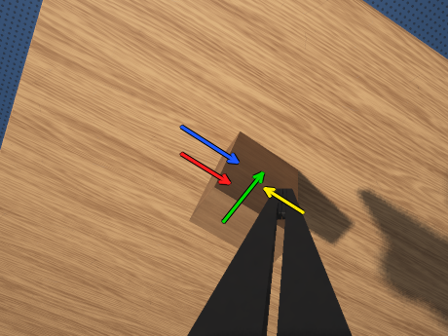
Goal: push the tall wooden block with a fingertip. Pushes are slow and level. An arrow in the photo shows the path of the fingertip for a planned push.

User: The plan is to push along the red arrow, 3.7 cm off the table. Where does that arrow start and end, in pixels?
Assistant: From [181, 154] to [228, 182]

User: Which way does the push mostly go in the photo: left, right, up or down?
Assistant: right

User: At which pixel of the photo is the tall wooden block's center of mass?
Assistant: [253, 190]

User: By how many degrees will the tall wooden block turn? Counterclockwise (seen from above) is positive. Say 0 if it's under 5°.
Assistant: 8
